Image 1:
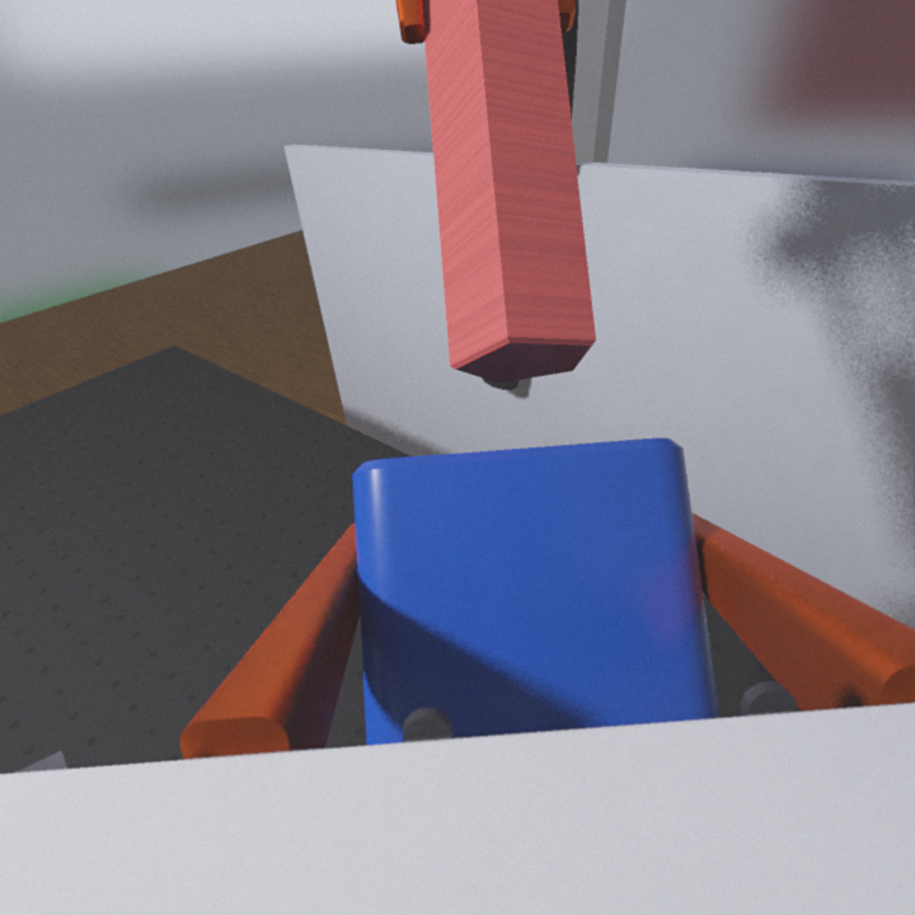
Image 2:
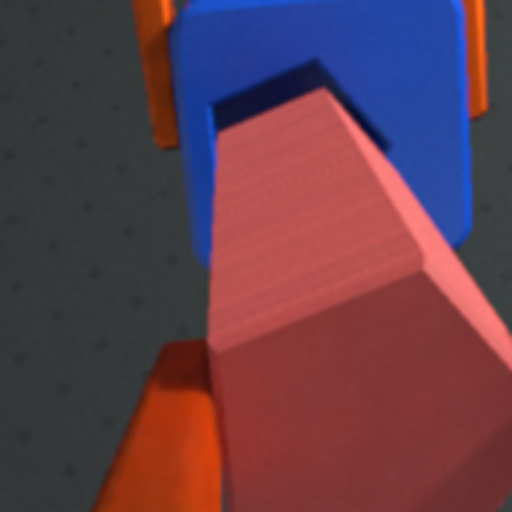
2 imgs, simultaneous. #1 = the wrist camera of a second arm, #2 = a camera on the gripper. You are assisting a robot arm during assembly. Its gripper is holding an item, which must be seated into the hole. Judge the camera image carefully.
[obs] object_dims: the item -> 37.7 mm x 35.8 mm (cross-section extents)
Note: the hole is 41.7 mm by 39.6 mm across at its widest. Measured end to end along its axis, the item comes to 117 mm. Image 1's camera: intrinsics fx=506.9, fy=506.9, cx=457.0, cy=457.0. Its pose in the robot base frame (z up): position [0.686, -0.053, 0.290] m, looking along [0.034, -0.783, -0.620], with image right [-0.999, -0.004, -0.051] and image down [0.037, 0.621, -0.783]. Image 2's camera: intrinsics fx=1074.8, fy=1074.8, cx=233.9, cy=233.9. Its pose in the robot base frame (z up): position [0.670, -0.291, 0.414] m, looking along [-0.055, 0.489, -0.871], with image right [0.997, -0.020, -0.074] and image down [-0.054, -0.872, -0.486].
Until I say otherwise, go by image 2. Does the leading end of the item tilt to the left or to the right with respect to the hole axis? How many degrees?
0 degrees
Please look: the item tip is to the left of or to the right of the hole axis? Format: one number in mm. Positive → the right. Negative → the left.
0.0
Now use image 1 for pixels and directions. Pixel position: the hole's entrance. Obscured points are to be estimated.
(534, 464)
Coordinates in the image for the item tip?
(524, 363)
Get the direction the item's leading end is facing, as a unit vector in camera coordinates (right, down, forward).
[0.08, 0.99, -0.12]
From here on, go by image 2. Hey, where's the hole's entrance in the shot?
(293, 154)
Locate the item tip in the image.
(300, 180)
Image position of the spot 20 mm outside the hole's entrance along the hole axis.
(298, 173)
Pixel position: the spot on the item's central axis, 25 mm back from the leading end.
(309, 211)
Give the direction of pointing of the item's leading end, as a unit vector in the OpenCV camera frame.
[-0.01, -0.27, 0.96]
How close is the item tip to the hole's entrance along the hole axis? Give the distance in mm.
26.7 mm
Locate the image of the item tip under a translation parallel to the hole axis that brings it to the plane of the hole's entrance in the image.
(293, 154)
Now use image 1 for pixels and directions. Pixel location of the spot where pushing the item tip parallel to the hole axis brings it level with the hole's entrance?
(534, 464)
